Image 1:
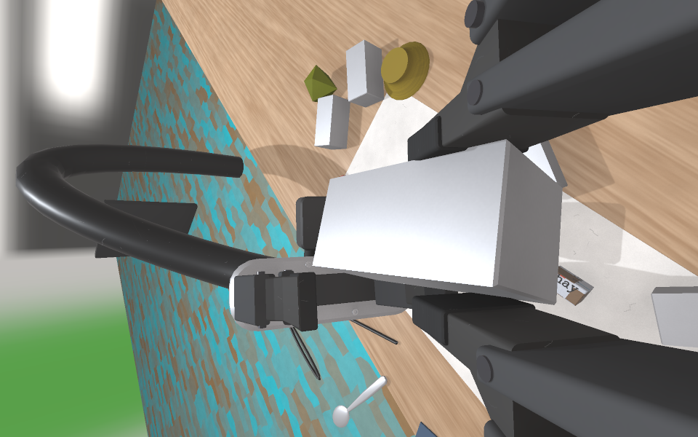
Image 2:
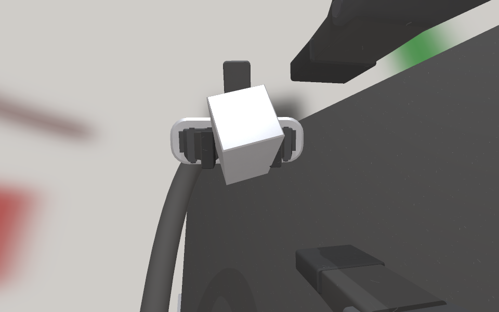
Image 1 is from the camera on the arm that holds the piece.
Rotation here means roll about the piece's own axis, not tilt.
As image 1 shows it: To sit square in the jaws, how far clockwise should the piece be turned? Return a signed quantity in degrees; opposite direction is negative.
-15

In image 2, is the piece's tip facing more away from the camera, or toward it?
toward

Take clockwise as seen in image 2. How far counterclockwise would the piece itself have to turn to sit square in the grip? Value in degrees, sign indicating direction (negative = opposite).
-15
